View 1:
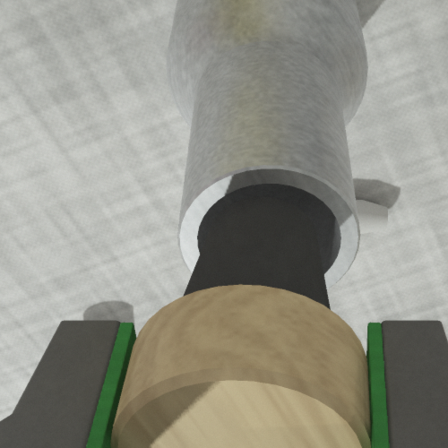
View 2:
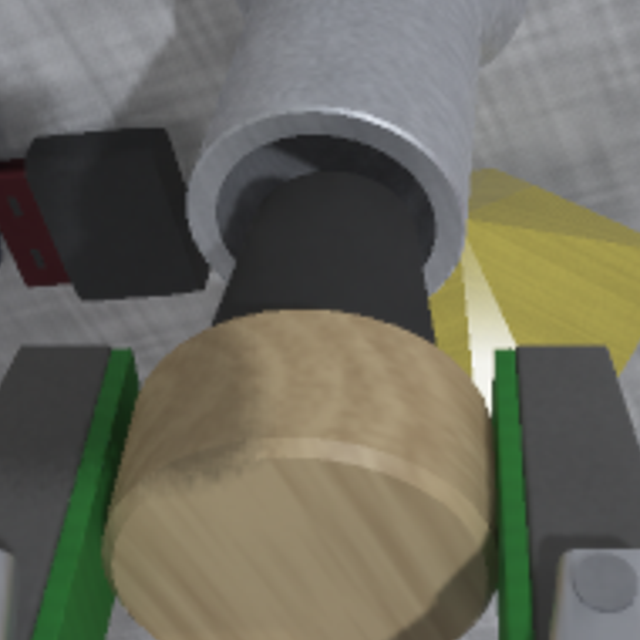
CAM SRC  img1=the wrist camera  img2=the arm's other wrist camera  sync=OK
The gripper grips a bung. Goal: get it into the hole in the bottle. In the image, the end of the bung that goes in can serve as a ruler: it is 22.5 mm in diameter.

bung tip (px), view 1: [263, 240]
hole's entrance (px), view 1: [269, 241]
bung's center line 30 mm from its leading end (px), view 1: [249, 384]
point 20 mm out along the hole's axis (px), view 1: [270, 331]
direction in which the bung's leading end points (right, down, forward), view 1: [0.00, -0.60, 0.80]
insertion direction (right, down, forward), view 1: [-0.06, -0.60, 0.80]
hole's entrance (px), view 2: [325, 224]
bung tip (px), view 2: [334, 236]
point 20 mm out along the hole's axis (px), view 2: [297, 362]
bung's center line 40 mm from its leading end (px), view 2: [302, 558]
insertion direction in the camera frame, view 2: [0.06, -0.60, 0.80]
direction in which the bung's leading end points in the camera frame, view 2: [0.00, -0.60, 0.80]
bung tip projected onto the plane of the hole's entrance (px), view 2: [335, 232]
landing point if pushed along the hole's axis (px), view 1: [263, 237]
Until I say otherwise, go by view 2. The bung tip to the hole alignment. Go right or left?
left
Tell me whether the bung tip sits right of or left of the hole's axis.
right
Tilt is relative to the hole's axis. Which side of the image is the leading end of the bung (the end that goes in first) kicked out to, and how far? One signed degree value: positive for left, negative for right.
4°
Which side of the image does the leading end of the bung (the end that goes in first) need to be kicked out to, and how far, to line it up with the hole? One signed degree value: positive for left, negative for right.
-4°
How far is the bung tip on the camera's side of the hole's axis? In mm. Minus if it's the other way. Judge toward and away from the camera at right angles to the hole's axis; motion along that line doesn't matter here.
-0.8
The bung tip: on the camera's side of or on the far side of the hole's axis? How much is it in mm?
far side, 0.8 mm
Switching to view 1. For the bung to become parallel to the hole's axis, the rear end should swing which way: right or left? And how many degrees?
right, 4 degrees
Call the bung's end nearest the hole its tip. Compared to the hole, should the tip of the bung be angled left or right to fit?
Left.
